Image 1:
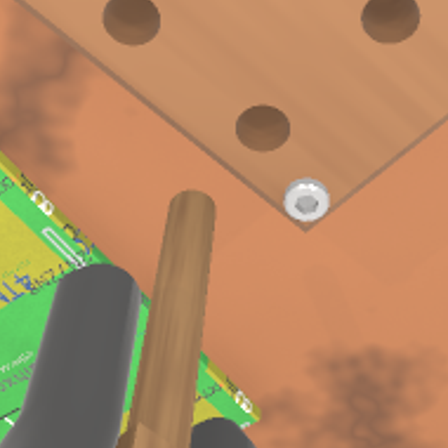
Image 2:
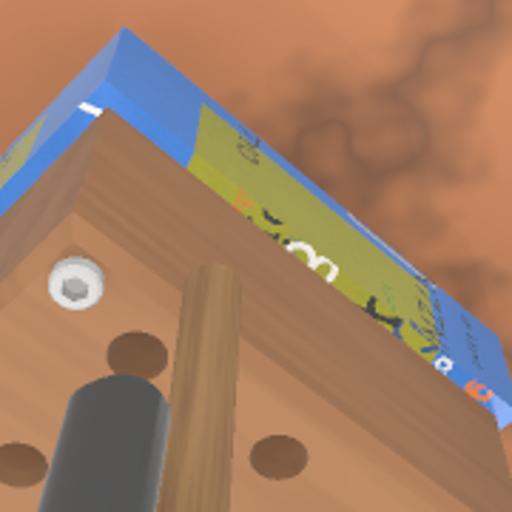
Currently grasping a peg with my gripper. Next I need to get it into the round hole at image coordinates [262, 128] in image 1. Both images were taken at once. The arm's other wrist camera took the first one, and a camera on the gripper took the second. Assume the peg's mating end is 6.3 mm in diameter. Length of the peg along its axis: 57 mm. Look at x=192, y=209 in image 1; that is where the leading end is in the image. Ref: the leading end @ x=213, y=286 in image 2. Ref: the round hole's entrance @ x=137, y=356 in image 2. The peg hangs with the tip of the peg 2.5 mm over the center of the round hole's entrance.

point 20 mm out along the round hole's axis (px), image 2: x=113, y=482
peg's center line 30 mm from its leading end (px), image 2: x=193, y=498
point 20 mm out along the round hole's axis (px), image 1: x=259, y=225
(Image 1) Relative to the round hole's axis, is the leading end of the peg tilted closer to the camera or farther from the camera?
farther
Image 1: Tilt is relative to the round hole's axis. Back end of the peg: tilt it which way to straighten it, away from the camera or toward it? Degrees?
Away from the camera, 2°
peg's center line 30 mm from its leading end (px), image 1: x=167, y=375
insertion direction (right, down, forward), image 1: [0.02, -0.46, 0.89]
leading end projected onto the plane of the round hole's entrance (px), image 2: x=214, y=273
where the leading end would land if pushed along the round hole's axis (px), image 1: x=194, y=198
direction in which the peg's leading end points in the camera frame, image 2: [-0.02, -0.47, 0.88]
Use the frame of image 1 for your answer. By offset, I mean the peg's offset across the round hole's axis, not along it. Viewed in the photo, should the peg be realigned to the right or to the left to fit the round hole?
Right
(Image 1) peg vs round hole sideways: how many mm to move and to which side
8 mm, right
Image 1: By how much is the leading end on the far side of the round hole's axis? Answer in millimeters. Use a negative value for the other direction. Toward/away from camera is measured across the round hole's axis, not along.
+12
